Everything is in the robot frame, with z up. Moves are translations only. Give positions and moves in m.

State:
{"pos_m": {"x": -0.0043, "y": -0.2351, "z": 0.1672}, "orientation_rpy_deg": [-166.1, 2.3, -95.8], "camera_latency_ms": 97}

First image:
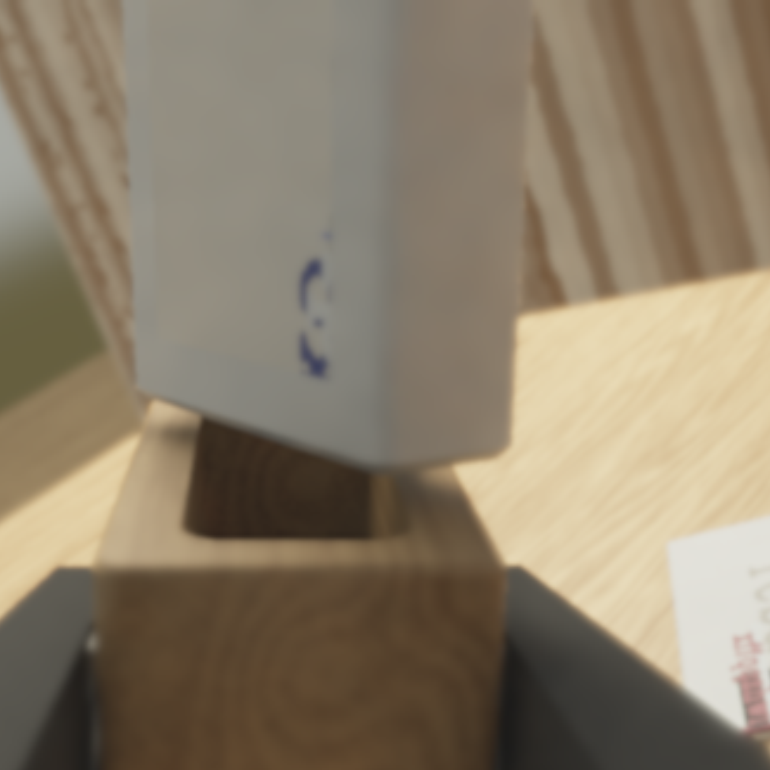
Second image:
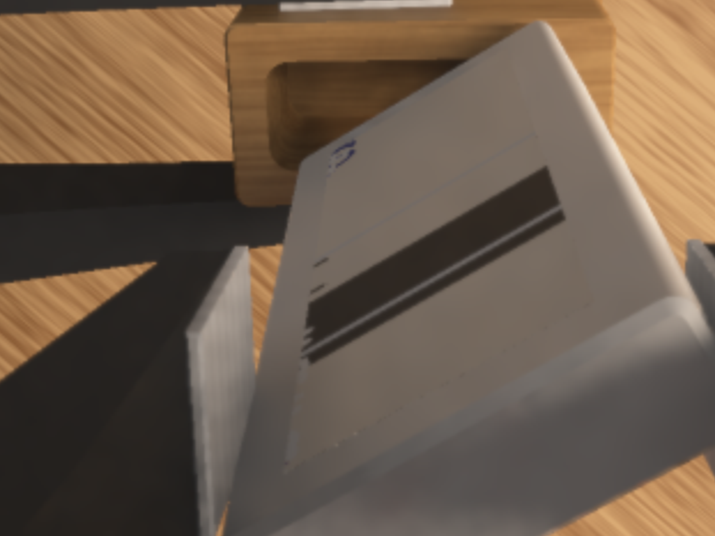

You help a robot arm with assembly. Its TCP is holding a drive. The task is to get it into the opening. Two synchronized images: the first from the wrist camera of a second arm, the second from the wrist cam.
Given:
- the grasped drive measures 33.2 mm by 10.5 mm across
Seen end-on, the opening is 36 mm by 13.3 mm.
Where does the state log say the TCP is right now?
{"x": -0.0043, "y": -0.2351, "z": 0.1672}
